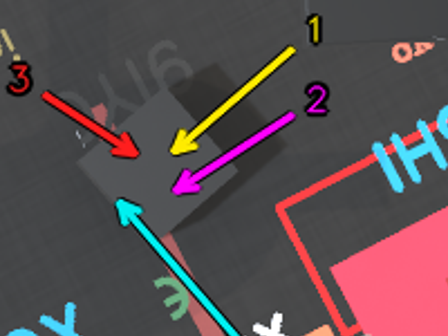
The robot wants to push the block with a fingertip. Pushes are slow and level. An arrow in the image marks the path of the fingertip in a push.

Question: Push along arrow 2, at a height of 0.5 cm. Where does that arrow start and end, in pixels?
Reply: From (291, 115) to (177, 189)

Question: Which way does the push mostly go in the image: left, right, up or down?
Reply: left

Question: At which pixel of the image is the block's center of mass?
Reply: (155, 167)

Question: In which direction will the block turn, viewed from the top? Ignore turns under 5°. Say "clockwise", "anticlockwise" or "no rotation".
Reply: clockwise
